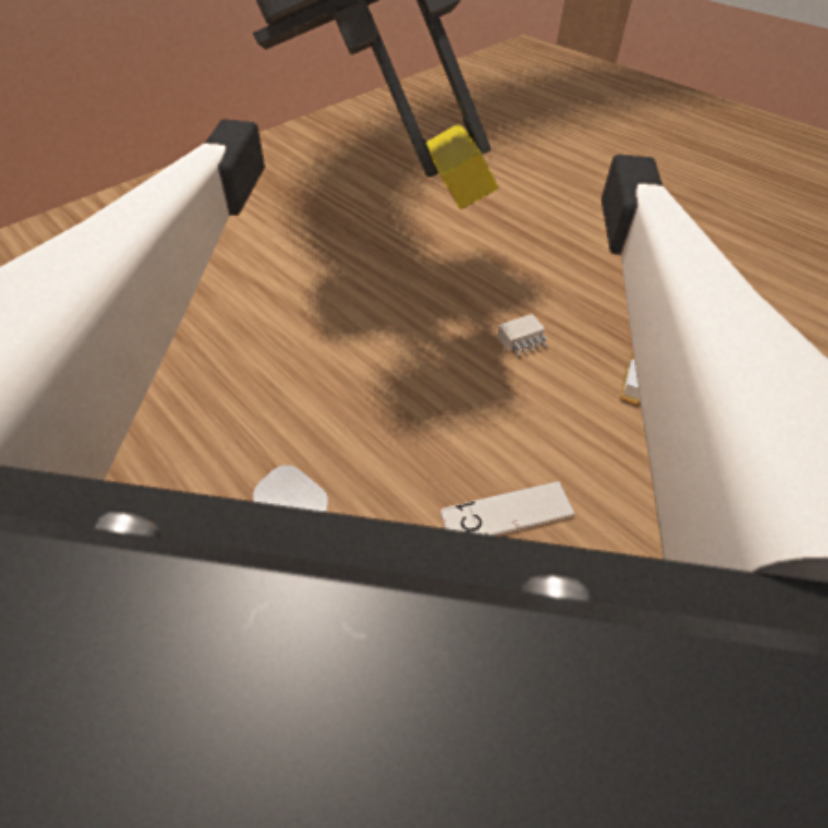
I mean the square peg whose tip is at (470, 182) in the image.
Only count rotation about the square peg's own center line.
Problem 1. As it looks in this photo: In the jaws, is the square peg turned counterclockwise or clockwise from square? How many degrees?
8° counterclockwise
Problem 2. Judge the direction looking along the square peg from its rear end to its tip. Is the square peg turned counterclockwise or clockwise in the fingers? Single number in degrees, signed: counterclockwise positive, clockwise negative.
-8
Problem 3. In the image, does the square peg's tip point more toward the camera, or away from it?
Toward
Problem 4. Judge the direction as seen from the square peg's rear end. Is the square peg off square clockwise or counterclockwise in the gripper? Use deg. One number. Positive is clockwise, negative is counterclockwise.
8
